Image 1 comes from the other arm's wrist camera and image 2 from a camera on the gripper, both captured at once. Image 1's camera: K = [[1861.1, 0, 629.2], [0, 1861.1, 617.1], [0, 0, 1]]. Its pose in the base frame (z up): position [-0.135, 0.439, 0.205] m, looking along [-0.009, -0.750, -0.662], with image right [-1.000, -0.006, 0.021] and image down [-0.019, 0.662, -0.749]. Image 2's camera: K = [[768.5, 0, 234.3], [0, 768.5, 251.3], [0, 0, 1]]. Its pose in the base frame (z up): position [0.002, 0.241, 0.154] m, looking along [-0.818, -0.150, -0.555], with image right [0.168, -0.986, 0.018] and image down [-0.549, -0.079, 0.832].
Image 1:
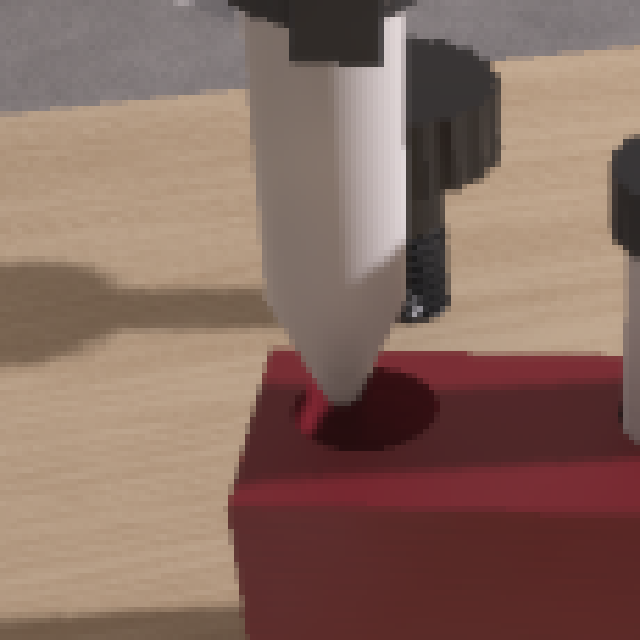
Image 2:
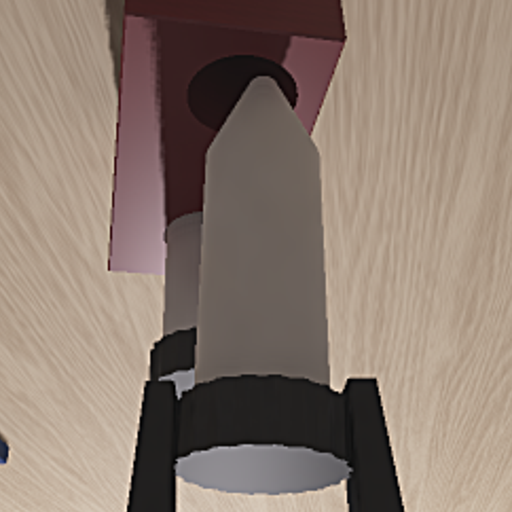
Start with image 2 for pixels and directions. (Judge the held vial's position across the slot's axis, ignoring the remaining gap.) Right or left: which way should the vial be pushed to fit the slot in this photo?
It should be pushed to the left.
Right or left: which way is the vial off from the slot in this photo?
It's off to the right.
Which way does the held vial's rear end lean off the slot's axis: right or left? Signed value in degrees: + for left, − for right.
2
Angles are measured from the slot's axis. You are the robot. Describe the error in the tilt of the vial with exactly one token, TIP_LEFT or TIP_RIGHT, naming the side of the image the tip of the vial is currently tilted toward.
TIP_RIGHT
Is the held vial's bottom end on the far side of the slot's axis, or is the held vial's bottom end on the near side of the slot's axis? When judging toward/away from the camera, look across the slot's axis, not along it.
Near side
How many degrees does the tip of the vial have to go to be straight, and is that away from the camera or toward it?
2°, away from the camera
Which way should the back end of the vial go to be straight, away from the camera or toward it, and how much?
Toward the camera, 2 degrees.
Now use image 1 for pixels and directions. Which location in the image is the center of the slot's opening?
(365, 408)
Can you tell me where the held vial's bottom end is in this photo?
(341, 393)
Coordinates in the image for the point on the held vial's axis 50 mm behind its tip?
(325, 71)
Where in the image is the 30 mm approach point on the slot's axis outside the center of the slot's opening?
(349, 221)
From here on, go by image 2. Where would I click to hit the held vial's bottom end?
(263, 85)
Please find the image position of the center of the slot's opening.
(242, 97)
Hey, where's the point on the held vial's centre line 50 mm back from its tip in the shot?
(262, 333)
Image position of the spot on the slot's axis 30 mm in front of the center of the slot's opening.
(246, 228)
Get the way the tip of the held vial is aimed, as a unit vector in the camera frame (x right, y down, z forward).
[0.02, -0.85, 0.52]
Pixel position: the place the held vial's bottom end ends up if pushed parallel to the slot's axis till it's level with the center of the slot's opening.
(263, 84)
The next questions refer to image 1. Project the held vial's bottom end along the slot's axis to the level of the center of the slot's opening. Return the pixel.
(341, 395)
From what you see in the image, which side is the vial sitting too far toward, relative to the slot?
The left
